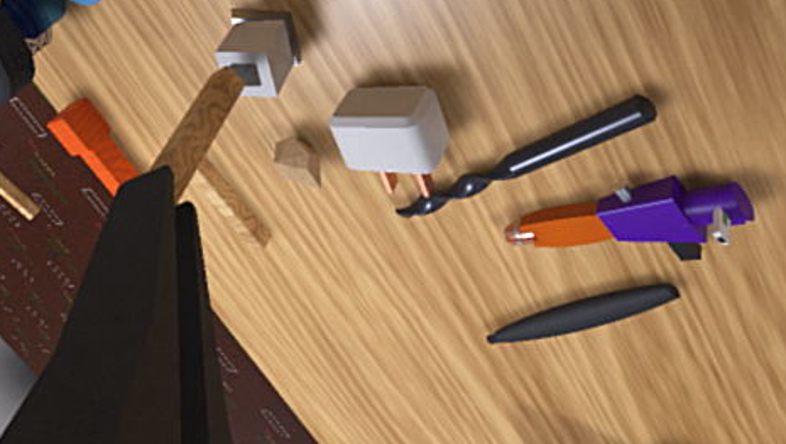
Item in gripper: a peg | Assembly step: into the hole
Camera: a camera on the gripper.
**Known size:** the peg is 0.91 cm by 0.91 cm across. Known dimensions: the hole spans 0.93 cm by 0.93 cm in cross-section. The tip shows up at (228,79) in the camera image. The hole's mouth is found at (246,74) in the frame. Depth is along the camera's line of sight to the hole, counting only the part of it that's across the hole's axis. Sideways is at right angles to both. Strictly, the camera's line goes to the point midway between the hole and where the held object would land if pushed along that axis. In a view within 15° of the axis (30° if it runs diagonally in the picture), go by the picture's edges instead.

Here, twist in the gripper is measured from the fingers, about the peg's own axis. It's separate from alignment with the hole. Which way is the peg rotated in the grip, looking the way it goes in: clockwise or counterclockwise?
counterclockwise
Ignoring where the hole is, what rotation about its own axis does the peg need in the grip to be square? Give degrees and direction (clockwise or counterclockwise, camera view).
19° clockwise
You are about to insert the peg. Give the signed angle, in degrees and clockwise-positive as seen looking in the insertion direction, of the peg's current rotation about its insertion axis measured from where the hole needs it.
-29°
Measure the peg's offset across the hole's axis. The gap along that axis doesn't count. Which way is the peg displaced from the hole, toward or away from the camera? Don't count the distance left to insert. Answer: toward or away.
toward
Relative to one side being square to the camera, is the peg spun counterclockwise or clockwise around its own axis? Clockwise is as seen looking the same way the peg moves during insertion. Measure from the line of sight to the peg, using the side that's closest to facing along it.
Clockwise
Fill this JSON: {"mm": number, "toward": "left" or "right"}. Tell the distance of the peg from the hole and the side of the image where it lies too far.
{"mm": 4.1, "toward": "left"}
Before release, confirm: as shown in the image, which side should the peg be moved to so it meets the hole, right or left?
Right
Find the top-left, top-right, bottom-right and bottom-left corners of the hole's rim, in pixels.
(229,63), (255,63), (262,86), (236,86)
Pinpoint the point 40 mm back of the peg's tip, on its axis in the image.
(174,167)
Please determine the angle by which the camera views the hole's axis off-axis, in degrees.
43°
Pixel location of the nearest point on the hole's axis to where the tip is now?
(236,90)
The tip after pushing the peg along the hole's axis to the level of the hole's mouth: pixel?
(237,64)
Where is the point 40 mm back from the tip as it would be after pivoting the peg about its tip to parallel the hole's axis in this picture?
(174,167)
